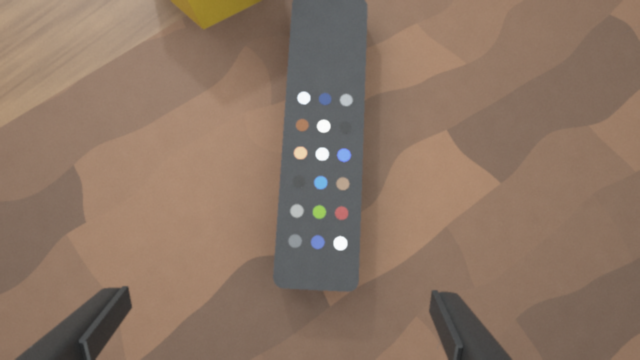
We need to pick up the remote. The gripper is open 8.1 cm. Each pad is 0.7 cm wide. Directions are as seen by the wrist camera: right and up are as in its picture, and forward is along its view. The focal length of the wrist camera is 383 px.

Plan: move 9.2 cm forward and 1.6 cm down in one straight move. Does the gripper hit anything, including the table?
No

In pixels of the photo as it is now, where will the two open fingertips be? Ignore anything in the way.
[218, 273] and [377, 275]

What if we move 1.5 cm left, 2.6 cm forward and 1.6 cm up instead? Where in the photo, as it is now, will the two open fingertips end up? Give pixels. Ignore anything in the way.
[122, 227] and [362, 230]

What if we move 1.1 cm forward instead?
[148, 285] and [419, 289]

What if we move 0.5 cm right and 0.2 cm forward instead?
[154, 293] and [446, 297]
